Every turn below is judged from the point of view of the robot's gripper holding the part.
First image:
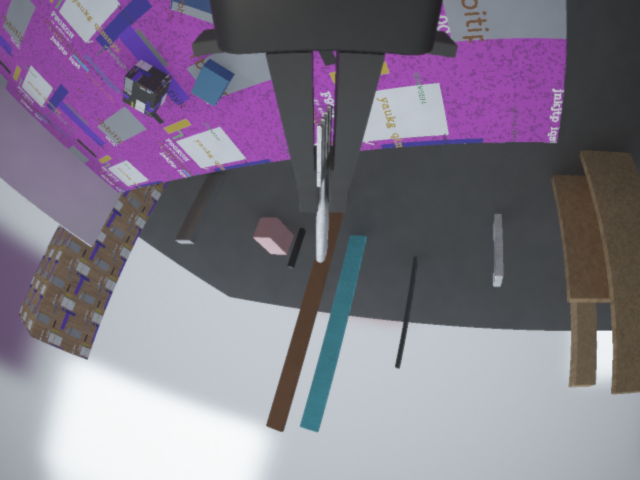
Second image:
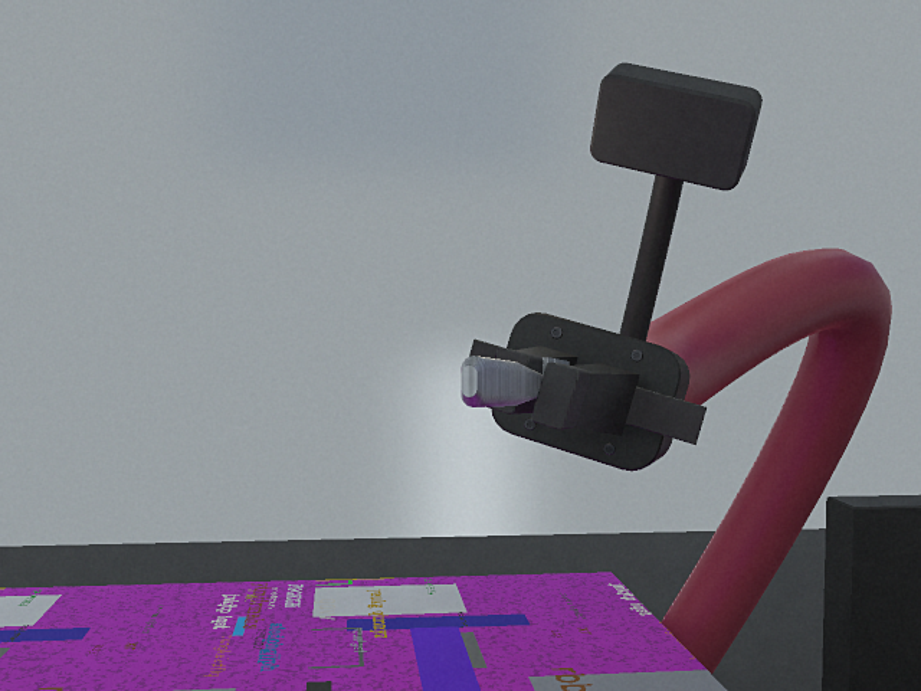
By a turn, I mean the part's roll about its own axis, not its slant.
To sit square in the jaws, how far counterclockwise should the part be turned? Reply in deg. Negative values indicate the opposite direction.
16

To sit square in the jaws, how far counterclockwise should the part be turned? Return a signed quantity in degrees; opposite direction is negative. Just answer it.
16
